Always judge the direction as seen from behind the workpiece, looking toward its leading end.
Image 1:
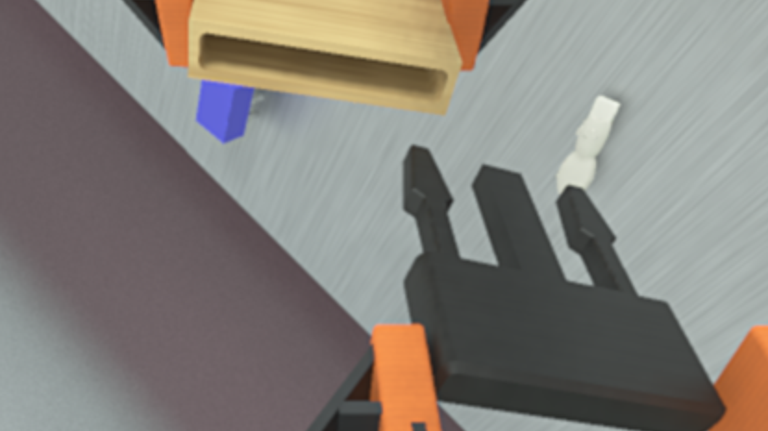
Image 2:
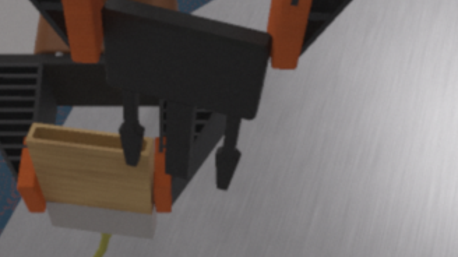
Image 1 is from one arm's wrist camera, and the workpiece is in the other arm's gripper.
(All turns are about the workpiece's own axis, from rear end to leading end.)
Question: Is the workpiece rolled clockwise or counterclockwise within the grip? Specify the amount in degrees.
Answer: 16° clockwise
